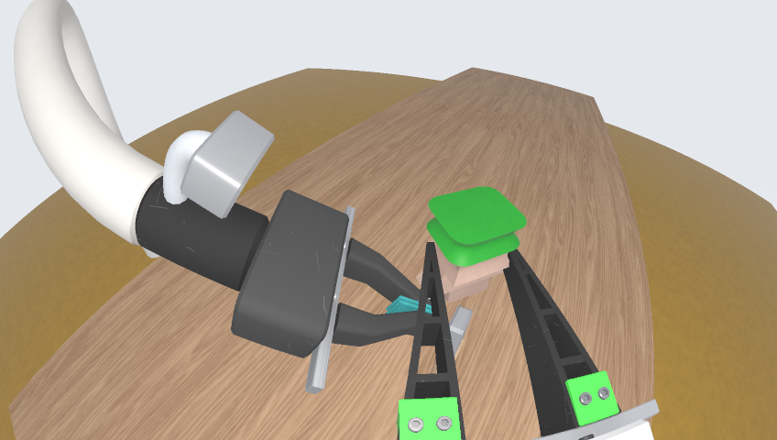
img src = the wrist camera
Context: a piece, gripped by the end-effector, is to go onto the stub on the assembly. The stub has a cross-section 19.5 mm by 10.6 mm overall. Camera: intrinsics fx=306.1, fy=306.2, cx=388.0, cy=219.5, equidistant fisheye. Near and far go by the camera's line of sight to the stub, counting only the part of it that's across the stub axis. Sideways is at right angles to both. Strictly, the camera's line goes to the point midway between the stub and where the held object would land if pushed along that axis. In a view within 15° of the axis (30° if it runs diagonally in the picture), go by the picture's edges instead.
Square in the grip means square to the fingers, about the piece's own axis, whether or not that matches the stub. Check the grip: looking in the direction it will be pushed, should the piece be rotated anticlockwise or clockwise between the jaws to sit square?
It should be rotated clockwise between the jaws.

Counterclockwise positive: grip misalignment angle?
+19.5°
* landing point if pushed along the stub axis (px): [453, 315]
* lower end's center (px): [461, 285]
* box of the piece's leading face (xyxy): [435, 269, 487, 303]
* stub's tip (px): [460, 318]

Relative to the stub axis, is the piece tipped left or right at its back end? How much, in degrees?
left, 1.0°

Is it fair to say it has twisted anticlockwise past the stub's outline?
No
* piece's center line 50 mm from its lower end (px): [477, 212]
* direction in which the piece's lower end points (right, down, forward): [0.02, 0.77, 0.64]
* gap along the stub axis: 29 mm

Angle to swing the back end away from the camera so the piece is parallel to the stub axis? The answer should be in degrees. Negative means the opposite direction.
1.2
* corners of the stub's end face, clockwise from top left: [458, 304], [473, 309], [462, 332], [447, 326]
